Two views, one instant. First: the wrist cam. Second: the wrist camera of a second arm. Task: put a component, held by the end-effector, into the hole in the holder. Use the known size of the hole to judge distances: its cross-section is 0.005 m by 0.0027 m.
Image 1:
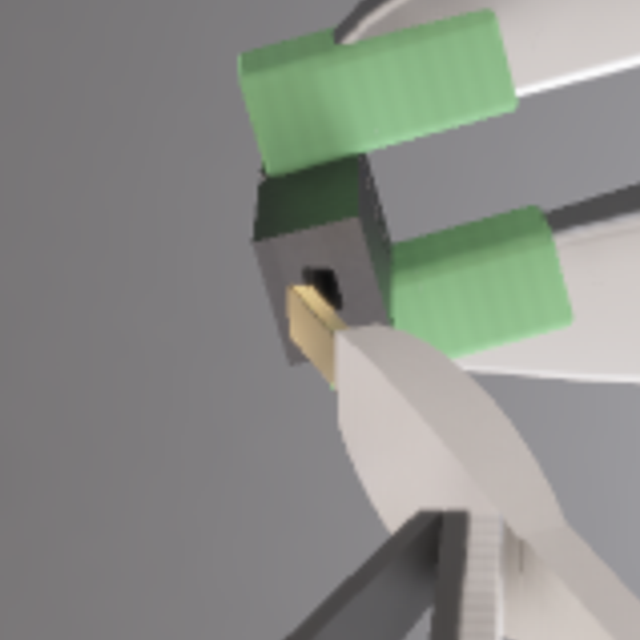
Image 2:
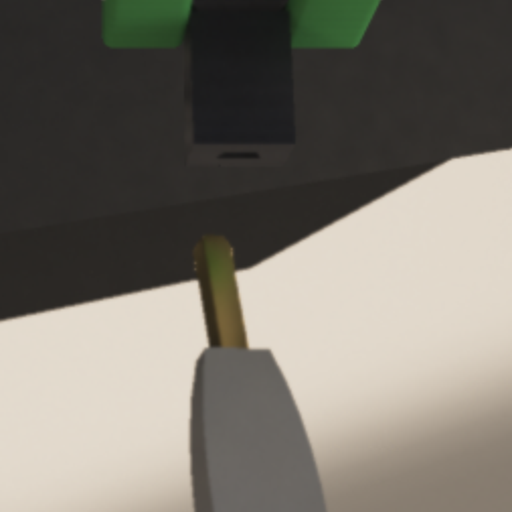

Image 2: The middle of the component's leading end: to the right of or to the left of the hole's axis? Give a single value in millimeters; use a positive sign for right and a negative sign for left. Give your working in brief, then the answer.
Tip at [212, 238], hole at [239, 155]
Gap along the axis ≈ 9.3 mm
Pushed straight in, it lands at [210, 158]
Its miss has a component of 29.0 px left
Scale that way ≈ 8.9 px/mm
Offset = 29.0 / 8.9 = 3.3 mm
So: -3.3
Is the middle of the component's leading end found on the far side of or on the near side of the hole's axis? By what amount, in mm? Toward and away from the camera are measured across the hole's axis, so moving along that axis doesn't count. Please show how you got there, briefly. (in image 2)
Image 2: tip at [212, 238], hole at [239, 155]
Image 1: tip at [296, 303], hole at [323, 292]
Let g be the gap along the axis, d the offset away from image 2's camera, and s the offset to the right in image 2
s ≈ -3.3 mm
In image 2 it looks 9.2 mm out along the axis: 0.96 g + 0.28 d = 9.2
In image 1 it looks -2.0 mm across the axis (right is positive): -0.9 d + 0.43 s = -2.0
Solving: g = 9.4 mm, d = 0.6 mm
So: far side, 0.6 mm
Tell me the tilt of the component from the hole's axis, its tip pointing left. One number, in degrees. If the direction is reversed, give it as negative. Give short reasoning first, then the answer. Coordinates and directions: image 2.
Tip at [212, 238]
20 mm back along its center line: [240, 402]
If it were straight, that would be at [217, 418]
The difference has a component of 24.2 px right
At about 9.48 px/mm, that's 24.2 / 9.48 = 2.6 mm
Its tail end leans asin(2.6 / 20) = 7° that way, so its tip points left
So: 7
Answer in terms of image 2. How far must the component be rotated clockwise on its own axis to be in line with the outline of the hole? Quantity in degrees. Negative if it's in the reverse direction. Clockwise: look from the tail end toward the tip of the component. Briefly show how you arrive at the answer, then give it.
Across its tip, its midline runs from [200, 237] to [224, 239]
Matched to the hole, that would run from [199, 239] to [225, 237]
So it's rolled about 13° clockwise
So: -13
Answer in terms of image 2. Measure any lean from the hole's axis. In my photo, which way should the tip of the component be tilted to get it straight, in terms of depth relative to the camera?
Toward the camera
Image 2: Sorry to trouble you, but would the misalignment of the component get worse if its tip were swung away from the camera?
Yes
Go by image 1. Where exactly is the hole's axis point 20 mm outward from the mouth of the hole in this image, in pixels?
[318, 390]
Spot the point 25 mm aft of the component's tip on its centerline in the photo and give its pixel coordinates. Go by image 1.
[407, 429]
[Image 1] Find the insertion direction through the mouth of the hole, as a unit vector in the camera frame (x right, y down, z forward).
[-0.02, -0.38, 0.93]
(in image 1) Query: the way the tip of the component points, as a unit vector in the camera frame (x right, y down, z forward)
[-0.35, -0.36, 0.87]
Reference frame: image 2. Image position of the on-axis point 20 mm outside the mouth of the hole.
[244, 331]
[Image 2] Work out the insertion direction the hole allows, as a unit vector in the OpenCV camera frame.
[0.00, -0.97, 0.24]
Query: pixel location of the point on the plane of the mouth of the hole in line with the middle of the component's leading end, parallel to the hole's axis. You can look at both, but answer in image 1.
[299, 260]
